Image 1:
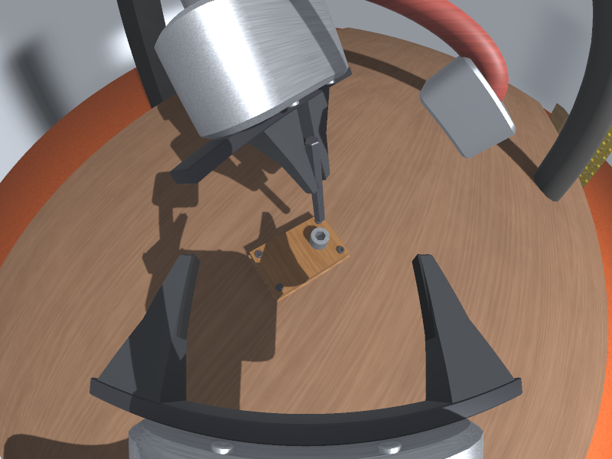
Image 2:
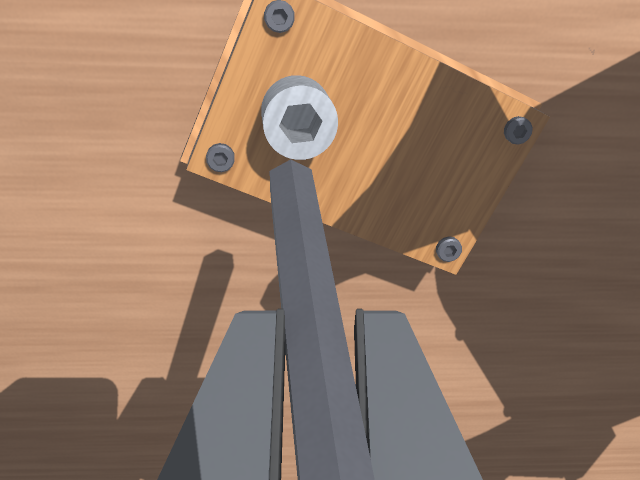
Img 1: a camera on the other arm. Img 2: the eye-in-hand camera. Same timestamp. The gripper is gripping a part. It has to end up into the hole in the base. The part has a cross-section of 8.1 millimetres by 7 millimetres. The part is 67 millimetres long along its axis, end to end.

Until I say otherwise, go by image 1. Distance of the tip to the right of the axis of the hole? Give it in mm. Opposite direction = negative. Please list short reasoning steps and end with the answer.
Tip at x=319, y=218, hole at x=320, y=235
Gap along the axis ≈ 17.6 mm
Pushed straight in, it lands at x=316, y=229
Its miss has a component of 5.0 px left
Scale that way ≈ 1.31 px/mm
Offset = 5.0 / 1.31 = 3.8 mm
Answer: -3.8
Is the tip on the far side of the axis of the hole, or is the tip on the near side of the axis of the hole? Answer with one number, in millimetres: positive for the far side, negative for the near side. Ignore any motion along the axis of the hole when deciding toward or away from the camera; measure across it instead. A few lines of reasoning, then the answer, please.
Image 1: tip at x=319, y=218, hole at x=320, y=235
Image 2: tip at x=290, y=179, hole at x=300, y=123
Let g be the gap along the axis, d the offset away from image 1's camera, and s the offset to the right in image 1
s ≈ -3.9 mm
In image 1 it looks 11.9 mm out along the axis: 0.44 g + 0.9 d + 0.02 s = 11.9
In image 2 it looks -4.8 mm across the axis (right is positive): -1.0 d + 0.05 s = -4.8
Solving: g = 17.8 mm, d = 4.6 mm
Answer: 4.6
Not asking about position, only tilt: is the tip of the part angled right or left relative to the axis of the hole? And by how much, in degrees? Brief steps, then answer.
Tip at x=319, y=218
50 mm back along its center line: x=314, y=165
If it were straight, that would be at x=331, y=172
The difference has a component of 18.6 px left
At about 1.85 px/mm, that's 18.6 / 1.85 = 10.1 mm
Its rear end leans asin(10.1 / 50) = 12° that way, so its tip points right
Answer: right, 12°
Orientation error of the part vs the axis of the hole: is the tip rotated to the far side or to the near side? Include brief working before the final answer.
Tip at x=319, y=218
50 mm back along its center line: x=314, y=165
If it were straight, that would be at x=331, y=172
The difference has a component of 4.0 px to the far side
At about 1.37 px/mm, that's 4.0 / 1.37 = 2.9 mm
Its rear end leans asin(2.9 / 50) = 3° that way, so its tip points to the near side
Answer: near side
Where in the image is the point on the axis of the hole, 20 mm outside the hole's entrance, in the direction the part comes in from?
x=324, y=223
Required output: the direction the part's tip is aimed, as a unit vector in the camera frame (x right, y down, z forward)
[0.10, 0.54, 0.83]
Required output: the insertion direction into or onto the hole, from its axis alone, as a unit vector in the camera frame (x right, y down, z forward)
[-0.08, 0.45, 0.89]
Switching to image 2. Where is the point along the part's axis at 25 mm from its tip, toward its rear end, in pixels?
x=304, y=272
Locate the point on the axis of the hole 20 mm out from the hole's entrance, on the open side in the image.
x=311, y=154
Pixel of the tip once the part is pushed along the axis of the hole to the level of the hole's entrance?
x=283, y=149
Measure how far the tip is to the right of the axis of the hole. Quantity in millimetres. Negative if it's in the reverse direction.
-4.6
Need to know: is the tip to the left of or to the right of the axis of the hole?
left
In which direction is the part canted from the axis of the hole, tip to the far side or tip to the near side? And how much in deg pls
near side, 12°
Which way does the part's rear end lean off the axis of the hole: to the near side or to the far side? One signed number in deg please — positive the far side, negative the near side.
12
